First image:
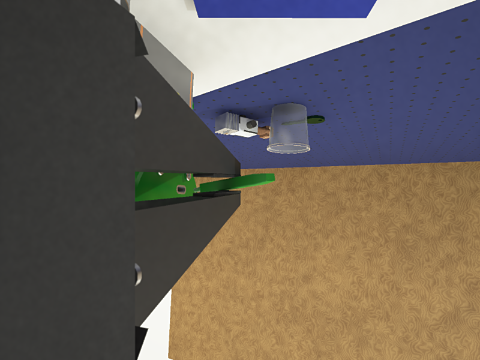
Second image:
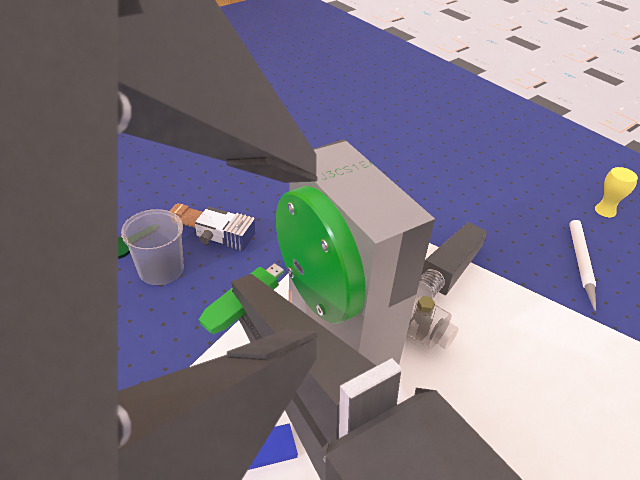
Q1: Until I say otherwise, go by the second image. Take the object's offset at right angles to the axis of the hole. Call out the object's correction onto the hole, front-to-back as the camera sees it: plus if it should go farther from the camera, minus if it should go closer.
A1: -2.9 mm
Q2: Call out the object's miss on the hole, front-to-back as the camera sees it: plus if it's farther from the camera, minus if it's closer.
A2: +2.9 mm
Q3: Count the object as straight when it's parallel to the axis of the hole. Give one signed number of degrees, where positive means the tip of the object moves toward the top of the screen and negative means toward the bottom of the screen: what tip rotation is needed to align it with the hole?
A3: -16
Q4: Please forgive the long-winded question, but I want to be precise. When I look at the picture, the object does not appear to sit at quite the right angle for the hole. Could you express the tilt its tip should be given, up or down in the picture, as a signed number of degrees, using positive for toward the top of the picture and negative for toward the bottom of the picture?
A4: -16°
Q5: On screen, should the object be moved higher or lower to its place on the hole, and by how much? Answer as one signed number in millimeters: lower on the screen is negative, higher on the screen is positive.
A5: -3.2 mm
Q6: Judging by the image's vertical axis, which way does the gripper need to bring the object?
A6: Down
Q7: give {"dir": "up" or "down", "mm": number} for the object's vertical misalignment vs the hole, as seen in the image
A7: {"dir": "up", "mm": 3.2}
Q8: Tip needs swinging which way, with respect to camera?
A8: Toward the camera.
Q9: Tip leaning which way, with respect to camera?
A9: Away from the camera.
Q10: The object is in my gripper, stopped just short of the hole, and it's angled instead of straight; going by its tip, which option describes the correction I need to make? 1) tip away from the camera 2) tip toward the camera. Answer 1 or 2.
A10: 2
